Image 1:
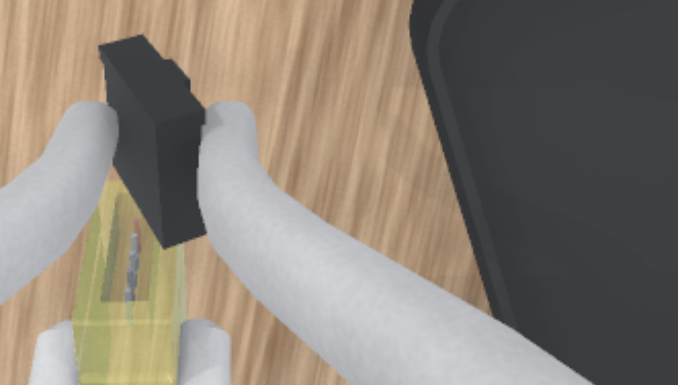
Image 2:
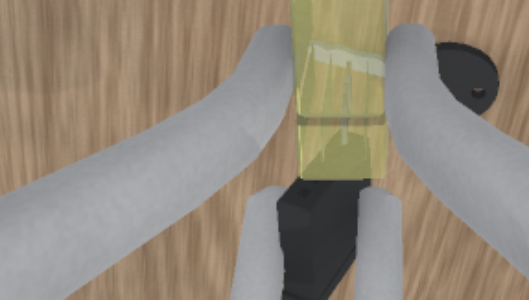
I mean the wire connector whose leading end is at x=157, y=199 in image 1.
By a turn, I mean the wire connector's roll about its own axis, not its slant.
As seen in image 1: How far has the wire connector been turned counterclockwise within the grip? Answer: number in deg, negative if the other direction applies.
+26

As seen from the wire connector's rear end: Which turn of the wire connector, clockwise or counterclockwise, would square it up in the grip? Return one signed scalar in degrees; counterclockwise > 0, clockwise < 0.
-26
